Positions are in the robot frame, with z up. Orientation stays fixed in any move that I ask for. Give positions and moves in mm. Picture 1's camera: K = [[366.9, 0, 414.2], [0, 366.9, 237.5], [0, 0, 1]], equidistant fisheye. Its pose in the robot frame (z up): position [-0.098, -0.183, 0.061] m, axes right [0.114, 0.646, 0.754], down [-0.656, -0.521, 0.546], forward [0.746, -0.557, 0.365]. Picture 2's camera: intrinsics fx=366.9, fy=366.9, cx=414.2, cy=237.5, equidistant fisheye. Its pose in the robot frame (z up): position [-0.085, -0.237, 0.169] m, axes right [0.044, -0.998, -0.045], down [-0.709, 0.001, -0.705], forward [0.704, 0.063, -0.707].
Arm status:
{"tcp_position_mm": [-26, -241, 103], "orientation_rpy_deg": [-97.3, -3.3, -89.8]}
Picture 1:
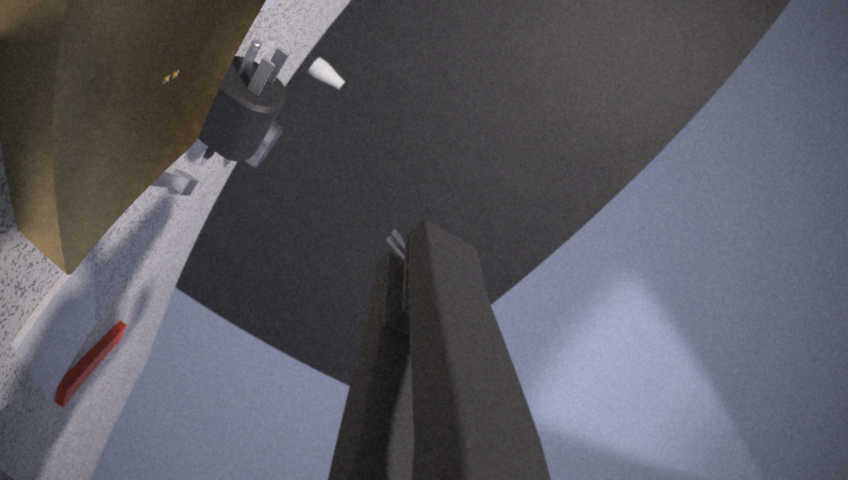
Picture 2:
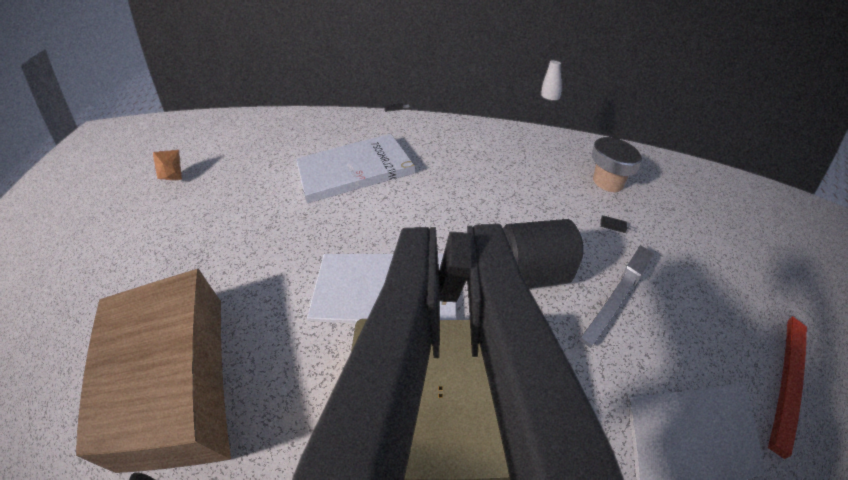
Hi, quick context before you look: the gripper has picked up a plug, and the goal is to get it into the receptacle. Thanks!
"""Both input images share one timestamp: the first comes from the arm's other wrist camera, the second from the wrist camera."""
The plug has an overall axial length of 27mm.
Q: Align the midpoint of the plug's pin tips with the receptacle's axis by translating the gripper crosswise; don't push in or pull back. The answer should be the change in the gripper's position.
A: [0, 0, 0]
